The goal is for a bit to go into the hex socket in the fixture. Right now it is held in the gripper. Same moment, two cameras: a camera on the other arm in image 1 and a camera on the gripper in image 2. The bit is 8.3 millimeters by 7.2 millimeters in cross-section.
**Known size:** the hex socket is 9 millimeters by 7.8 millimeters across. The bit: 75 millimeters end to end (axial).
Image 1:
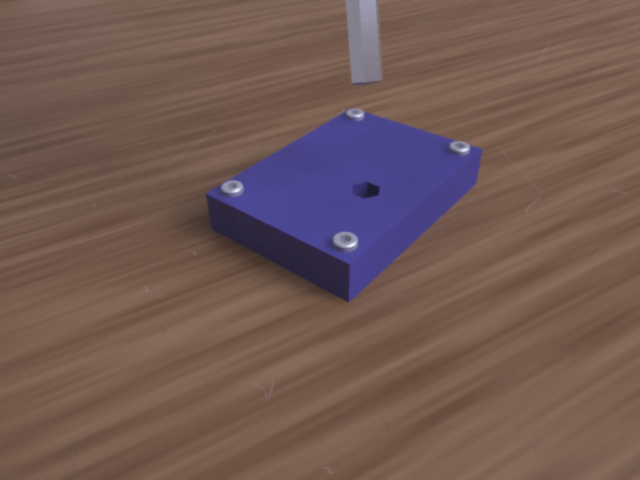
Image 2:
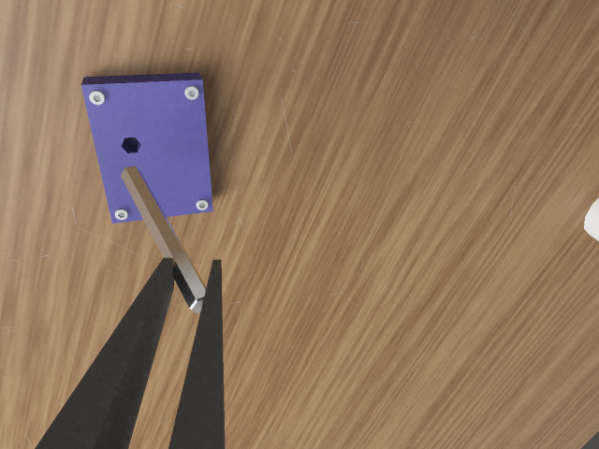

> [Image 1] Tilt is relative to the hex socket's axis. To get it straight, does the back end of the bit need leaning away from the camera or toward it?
Toward the camera
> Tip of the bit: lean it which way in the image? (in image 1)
Left
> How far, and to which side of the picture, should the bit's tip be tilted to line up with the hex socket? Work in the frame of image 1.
6° to the left
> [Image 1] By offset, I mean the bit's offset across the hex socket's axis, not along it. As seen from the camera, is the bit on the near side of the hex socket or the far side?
near
